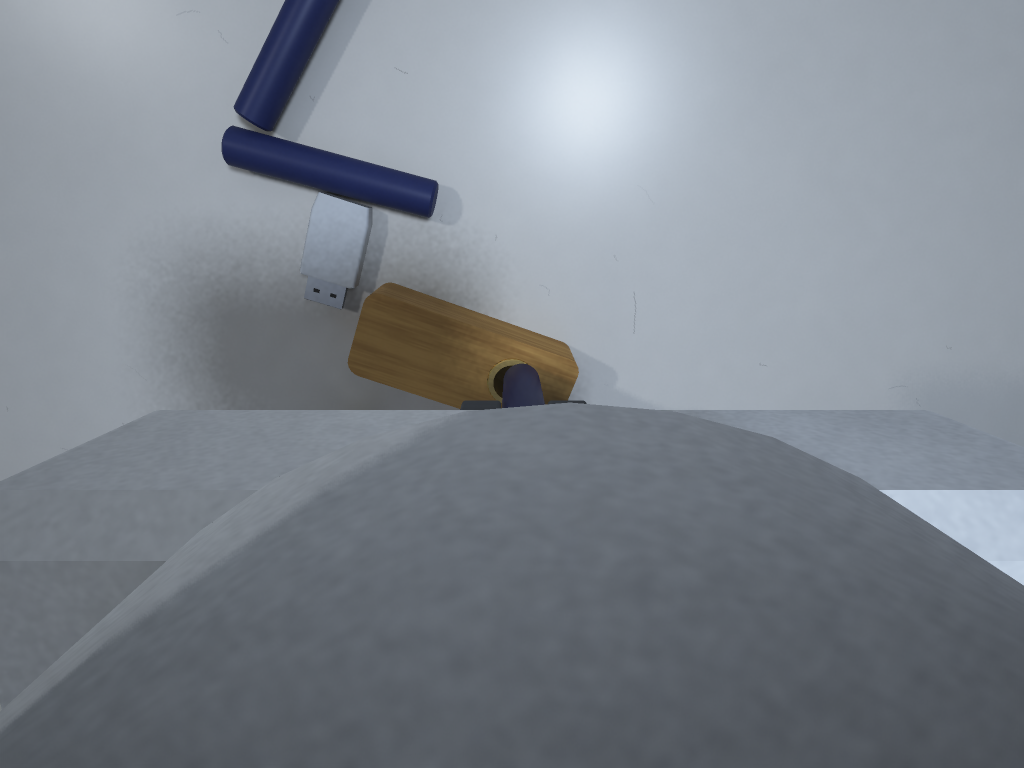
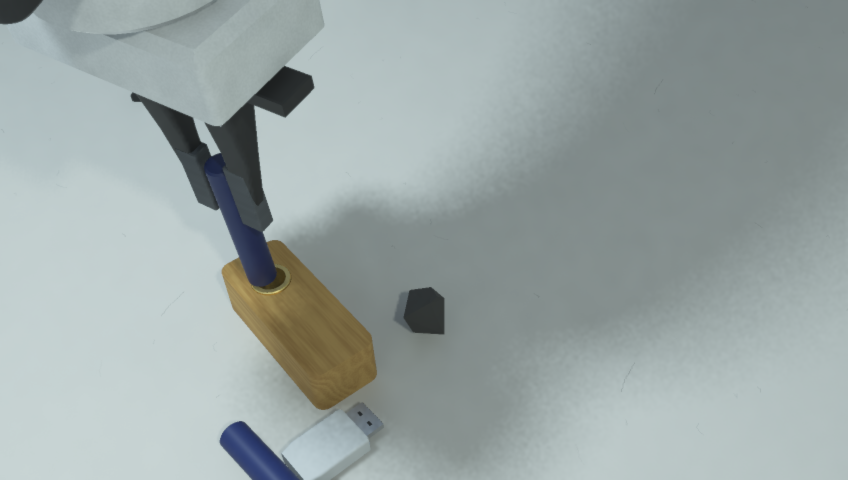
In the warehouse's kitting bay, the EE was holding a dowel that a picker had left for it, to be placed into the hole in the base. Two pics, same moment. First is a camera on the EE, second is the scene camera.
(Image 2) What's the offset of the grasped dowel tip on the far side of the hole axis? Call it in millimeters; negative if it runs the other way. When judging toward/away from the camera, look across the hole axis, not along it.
1.8
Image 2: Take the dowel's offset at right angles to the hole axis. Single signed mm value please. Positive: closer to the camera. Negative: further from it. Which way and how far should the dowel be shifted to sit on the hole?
1.8
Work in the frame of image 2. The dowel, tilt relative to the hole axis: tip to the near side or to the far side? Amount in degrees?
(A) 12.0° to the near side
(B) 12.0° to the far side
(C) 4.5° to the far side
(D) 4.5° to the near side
C
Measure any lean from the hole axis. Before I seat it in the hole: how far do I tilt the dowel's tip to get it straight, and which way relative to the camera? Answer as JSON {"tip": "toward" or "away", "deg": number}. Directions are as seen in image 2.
{"tip": "toward", "deg": 4.5}
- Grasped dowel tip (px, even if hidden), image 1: (521, 380)
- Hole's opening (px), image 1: (511, 383)
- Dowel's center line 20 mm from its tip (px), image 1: (522, 395)
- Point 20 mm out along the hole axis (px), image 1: (513, 403)
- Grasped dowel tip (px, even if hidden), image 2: (262, 275)
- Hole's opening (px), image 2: (270, 278)
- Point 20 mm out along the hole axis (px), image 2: (262, 245)
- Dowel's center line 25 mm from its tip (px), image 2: (248, 239)
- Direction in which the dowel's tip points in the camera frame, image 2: [0.08, 0.63, 0.77]
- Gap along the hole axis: 0.7 mm
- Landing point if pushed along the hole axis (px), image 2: (262, 277)
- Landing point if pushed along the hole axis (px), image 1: (521, 380)
